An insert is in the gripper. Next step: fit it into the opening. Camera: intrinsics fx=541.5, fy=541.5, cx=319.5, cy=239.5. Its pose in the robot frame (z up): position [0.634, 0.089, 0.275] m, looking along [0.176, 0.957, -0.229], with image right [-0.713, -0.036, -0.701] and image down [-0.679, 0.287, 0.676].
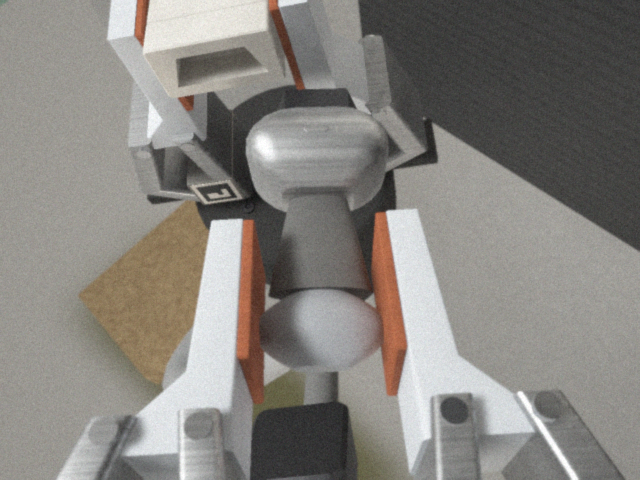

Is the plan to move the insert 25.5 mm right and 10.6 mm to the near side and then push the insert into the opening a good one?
Not yet. That move goes the wrong way. Roll the insert 9° counterclockwise, as seen from its rear end. Move the insert 25.5 mm left and 10.6 mm to the near side. Then slide it straight in.
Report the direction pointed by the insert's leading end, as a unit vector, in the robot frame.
[0.70, 0.18, -0.69]
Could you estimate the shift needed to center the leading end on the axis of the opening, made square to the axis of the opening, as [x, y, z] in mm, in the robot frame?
[18.6, -11.6, 16.9]
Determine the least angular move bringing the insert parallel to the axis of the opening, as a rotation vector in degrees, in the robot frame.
[1, -2, 0]
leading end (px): [316, 99]
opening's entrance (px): [216, 66]
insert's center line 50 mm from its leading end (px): [319, 270]
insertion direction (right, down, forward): [-0.05, -0.89, 0.46]
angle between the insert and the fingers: 11°
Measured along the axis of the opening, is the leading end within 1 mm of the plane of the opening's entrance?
yes
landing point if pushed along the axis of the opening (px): [316, 97]
